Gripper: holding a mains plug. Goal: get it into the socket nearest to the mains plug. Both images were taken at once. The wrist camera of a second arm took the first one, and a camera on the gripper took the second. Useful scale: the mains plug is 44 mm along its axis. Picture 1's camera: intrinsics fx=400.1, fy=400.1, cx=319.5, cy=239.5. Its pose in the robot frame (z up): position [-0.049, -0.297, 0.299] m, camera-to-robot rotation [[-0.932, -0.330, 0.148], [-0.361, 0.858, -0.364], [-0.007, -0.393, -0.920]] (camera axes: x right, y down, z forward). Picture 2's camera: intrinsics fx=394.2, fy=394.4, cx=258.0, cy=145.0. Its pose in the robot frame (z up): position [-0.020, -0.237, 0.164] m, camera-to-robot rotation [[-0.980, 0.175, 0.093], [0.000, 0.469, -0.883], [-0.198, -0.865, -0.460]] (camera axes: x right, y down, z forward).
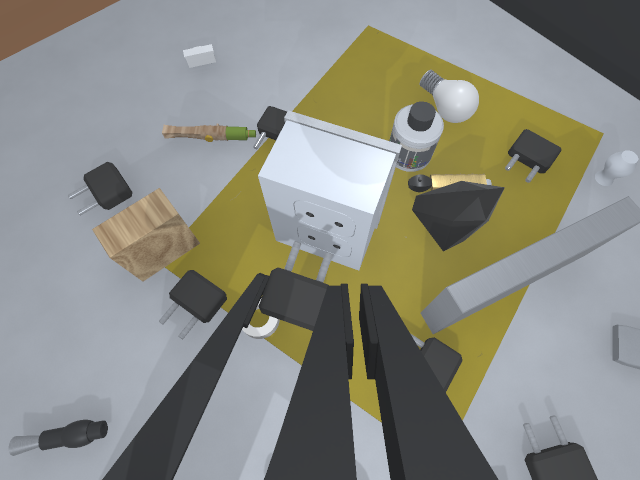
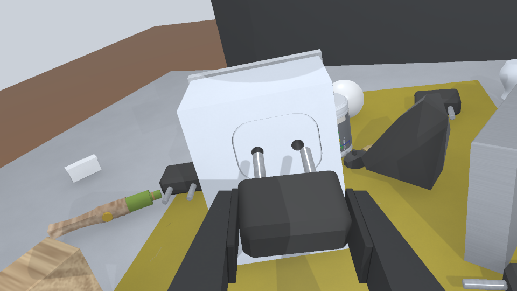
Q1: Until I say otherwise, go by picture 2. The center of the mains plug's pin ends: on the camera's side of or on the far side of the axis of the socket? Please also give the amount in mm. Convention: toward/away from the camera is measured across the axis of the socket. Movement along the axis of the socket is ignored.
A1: 10.8 mm to the camera's side
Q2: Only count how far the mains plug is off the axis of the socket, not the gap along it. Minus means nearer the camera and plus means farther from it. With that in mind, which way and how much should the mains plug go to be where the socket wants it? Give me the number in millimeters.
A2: +10.8 mm
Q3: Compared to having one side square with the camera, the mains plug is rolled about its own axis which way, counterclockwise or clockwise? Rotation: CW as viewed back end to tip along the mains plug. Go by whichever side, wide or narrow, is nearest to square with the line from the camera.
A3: Clockwise
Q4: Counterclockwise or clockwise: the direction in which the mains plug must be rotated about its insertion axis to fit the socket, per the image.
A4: counterclockwise
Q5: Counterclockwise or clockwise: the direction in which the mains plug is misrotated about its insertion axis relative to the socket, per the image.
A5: clockwise
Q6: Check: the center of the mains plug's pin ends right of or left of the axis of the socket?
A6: Right
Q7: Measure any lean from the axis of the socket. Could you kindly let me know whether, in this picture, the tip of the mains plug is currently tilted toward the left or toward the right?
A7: The tip is tilted toward the left.
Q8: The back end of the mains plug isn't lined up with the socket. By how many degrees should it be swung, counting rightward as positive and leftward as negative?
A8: -2.8°
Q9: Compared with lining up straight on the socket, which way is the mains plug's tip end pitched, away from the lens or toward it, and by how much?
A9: Toward the lens, 12.4°
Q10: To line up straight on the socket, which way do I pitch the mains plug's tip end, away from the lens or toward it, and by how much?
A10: Away from the lens, 12.4°
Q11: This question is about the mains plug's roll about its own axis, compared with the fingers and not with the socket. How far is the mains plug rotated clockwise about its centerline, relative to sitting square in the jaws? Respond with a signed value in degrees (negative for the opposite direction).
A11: -4.3
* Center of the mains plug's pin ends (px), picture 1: [313, 247]
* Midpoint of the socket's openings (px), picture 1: [324, 219]
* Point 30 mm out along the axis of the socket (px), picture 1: [306, 262]
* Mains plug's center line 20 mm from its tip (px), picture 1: [302, 280]
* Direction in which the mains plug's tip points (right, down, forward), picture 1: [0.32, -0.93, 0.16]
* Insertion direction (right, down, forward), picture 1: [0.36, -0.86, 0.36]
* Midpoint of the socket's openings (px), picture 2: [277, 148]
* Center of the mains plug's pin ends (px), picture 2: [281, 152]
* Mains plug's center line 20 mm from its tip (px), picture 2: [287, 189]
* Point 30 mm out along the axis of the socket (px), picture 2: [280, 184]
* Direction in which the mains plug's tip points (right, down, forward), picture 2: [-0.07, -0.64, 0.76]
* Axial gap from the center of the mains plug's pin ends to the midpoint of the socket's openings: 23.7 mm
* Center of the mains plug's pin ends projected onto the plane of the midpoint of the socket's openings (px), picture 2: [278, 127]
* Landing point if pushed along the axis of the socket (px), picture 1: [328, 213]
